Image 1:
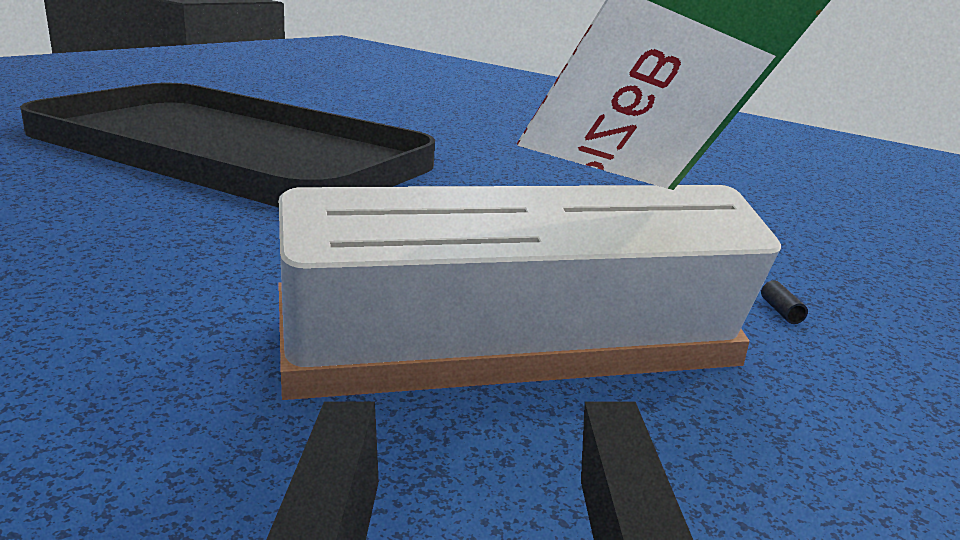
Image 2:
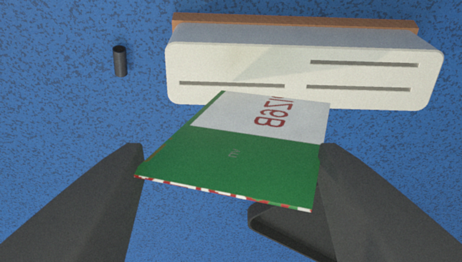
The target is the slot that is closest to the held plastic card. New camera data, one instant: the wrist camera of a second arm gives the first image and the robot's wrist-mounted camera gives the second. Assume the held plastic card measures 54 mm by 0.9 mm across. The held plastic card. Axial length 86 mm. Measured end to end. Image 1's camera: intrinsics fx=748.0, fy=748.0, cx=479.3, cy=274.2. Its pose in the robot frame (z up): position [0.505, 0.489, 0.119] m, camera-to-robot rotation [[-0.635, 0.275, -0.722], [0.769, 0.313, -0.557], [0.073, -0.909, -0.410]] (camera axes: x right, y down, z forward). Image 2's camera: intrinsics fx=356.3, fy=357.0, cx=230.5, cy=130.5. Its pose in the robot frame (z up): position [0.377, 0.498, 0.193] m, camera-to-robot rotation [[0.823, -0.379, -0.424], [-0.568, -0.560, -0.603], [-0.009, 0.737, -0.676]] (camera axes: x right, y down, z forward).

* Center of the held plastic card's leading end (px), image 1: (599, 168)
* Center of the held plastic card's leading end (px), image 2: (273, 97)
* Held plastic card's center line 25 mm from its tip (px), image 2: (262, 115)
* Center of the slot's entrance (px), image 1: (651, 207)
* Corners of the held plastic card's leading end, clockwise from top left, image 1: (520, 145), (668, 187), (669, 189), (521, 147)
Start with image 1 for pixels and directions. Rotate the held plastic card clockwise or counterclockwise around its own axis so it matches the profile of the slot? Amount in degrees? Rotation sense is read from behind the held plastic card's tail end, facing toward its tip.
2 deg clockwise
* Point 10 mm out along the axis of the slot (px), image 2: (232, 92)
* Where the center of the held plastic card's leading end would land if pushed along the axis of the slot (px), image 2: (271, 85)
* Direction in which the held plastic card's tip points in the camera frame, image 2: [0.30, -0.39, 0.87]
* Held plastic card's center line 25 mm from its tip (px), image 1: (652, 96)
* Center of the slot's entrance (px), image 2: (232, 84)
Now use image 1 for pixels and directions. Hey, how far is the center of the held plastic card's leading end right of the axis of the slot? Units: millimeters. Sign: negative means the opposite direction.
-17.5
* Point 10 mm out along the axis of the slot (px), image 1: (661, 179)
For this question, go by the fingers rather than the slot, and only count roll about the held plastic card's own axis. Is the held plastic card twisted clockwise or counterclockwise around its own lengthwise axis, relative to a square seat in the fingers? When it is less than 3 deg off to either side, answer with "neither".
neither
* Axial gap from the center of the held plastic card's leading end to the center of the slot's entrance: 13.7 mm
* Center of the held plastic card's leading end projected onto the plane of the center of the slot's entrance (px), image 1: (588, 209)
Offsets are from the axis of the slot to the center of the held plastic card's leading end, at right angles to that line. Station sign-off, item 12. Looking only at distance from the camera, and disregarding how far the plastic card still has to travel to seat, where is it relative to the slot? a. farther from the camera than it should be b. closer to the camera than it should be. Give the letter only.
b
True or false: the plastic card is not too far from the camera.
True
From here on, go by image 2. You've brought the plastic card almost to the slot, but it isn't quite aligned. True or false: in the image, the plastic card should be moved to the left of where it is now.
True
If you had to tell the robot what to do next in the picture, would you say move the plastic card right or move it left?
I'd say move it left.
